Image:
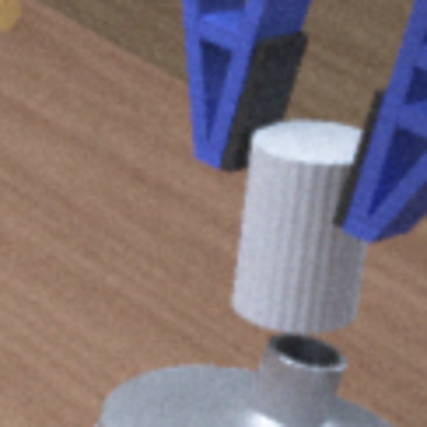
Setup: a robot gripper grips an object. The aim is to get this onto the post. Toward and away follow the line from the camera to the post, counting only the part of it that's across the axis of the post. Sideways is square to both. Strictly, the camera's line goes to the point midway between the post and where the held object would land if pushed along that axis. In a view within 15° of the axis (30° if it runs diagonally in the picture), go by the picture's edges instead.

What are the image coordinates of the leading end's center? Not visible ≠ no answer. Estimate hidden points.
(293, 308)
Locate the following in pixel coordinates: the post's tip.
(307, 351)
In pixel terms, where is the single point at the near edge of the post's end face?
(302, 366)
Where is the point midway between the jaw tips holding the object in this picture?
(299, 194)
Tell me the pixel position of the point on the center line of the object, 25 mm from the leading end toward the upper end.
(316, 143)
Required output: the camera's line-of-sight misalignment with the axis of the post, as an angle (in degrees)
66°
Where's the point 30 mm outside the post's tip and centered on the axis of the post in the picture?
(372, 158)
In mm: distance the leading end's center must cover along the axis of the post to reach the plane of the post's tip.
5.0 mm
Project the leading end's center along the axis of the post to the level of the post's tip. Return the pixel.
(283, 339)
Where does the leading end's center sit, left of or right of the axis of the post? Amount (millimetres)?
left, 3.6 mm
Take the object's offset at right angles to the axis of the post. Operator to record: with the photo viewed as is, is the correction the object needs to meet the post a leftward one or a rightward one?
Rightward
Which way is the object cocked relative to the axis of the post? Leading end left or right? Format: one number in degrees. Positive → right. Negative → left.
9
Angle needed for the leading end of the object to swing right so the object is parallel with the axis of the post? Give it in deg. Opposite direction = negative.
-9
